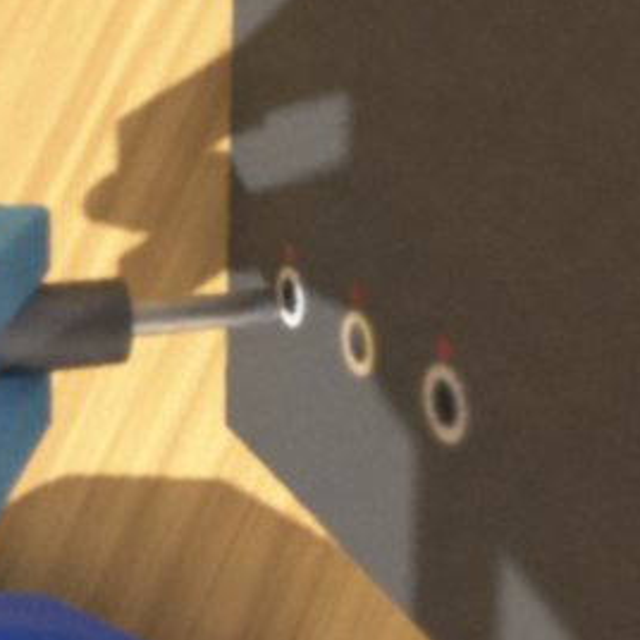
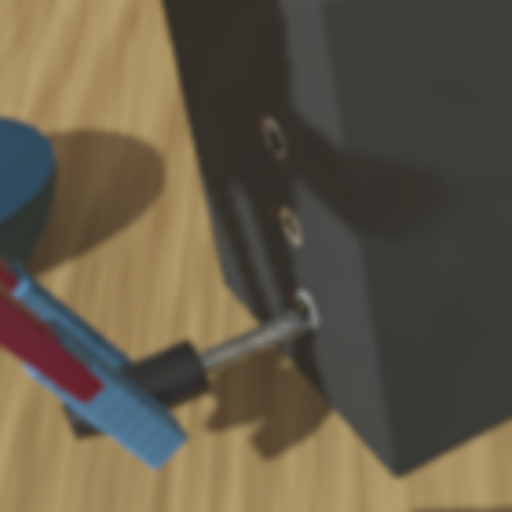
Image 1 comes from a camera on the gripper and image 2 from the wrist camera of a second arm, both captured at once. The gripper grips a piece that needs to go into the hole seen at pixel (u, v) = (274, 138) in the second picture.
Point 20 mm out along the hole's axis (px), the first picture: (237, 440)
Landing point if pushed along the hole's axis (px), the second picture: (311, 316)
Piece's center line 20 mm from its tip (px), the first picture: (102, 321)
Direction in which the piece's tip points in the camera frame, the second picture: [0.83, -0.33, 0.45]
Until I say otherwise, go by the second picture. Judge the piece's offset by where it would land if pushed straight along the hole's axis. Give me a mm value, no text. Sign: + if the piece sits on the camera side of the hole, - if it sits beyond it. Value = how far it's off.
-19.1
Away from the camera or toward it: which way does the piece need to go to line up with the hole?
toward
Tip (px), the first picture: (273, 305)
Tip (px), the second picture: (301, 320)
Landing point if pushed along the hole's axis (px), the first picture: (286, 303)
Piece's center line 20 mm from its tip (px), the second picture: (186, 371)
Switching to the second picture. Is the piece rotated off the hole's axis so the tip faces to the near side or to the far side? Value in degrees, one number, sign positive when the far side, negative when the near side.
-1
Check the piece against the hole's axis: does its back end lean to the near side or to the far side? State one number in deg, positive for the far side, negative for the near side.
+1
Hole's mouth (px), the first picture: (444, 403)
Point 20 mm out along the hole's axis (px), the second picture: (151, 186)
